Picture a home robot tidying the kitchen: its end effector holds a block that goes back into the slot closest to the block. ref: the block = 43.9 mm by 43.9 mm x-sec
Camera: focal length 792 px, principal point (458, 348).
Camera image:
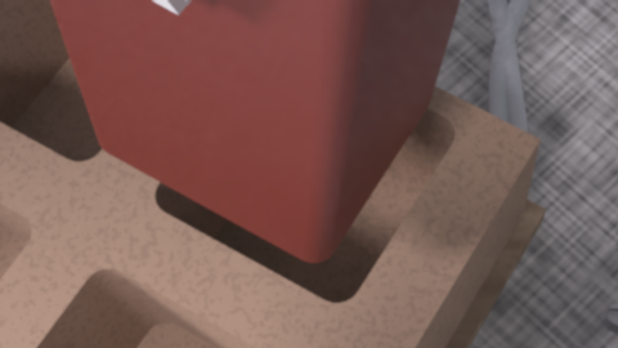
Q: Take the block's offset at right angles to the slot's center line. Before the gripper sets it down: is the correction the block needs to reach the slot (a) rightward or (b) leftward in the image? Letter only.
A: a

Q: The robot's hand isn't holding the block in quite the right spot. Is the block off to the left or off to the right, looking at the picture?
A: It's off to the left.

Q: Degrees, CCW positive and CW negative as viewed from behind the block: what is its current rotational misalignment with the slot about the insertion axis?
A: 2.6°

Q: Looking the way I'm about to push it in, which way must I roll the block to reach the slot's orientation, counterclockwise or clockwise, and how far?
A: Clockwise, 2.6°.

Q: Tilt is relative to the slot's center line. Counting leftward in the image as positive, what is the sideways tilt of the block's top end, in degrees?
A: -11.9°
